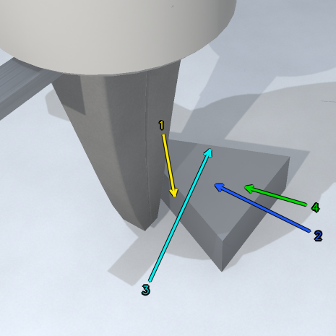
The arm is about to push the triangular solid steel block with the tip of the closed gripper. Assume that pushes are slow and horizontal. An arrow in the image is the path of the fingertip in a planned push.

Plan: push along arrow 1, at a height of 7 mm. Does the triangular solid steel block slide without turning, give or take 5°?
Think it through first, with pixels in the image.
The push goes from (163, 135) to (174, 195).
In the image, it goes mostly down.
The center of mass is at (212, 190). Projected to the push's height, it's at (212, 196).
The push's line passes left of the center of mass.
Pushing down, left of the center of mass, turns it counterclockwise.
Answer: No
